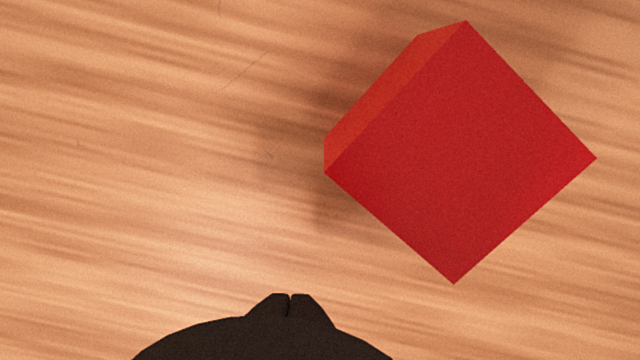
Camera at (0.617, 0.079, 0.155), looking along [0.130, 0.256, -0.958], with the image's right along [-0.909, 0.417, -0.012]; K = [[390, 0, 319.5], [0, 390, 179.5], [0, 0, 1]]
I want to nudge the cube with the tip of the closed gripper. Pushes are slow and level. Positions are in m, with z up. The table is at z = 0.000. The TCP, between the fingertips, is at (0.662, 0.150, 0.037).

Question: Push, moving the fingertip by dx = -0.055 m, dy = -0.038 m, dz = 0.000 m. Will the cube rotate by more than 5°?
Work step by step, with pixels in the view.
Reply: The push goes from (290, 308) to (396, 149).
In the view, it goes mostly up.
The center of mass is at (433, 146). Projected to the push's height, it's at (442, 153).
The push's line passes left of the center of mass.
Pushing up, left of the center of mass, turns it clockwise.
Answer: Yes.

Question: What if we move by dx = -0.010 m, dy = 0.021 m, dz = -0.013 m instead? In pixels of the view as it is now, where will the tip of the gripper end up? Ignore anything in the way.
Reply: (339, 321)
